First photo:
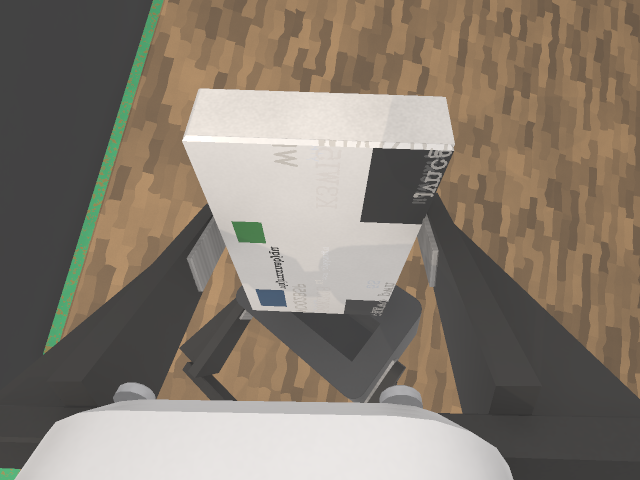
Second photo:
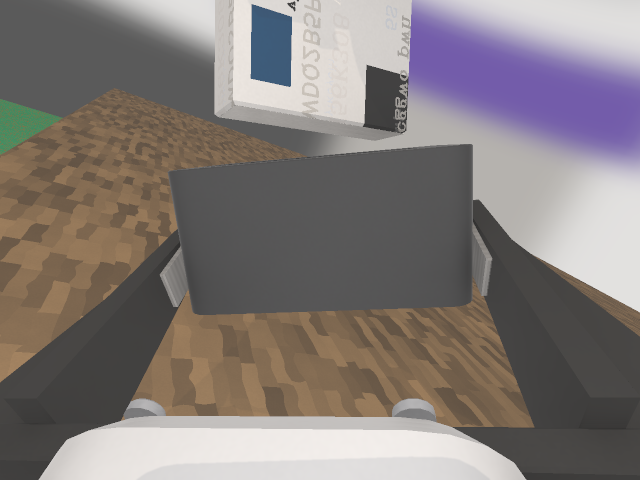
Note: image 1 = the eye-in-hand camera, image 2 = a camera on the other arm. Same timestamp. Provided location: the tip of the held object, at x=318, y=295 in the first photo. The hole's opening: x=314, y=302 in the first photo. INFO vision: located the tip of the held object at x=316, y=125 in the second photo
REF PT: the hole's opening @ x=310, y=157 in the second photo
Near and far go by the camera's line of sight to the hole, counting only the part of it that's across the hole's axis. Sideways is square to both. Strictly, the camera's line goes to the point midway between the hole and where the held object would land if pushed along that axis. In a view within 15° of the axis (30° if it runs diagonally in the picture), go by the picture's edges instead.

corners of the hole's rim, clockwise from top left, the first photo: x=282, y=251, x=380, y=323, x=351, y=361, x=255, y=283
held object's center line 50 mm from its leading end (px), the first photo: x=318, y=237
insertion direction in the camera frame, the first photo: [0.17, 0.45, 0.88]
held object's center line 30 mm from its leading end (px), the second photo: x=319, y=19
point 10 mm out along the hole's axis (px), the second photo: x=306, y=122
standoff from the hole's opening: 8.8 mm
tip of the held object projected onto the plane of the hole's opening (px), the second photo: x=319, y=156
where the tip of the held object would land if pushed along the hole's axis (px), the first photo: x=321, y=301

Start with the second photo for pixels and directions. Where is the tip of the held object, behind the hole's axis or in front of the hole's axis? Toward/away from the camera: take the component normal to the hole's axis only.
behind

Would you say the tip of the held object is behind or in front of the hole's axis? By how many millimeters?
behind, 1.8 mm

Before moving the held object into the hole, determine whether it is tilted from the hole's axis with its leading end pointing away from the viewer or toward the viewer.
toward

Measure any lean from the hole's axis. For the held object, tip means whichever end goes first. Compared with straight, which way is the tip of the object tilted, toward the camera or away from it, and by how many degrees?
Toward the camera, 9°

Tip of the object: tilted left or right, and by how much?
Left by 7°

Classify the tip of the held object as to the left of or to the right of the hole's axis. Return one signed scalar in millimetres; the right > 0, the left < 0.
2.7

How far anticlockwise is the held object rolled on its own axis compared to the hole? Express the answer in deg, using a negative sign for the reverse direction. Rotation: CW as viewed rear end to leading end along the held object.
38

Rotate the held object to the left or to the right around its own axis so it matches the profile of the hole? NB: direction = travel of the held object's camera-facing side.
left

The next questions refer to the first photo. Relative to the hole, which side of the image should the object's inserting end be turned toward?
Right

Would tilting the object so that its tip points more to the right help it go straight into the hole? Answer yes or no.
yes
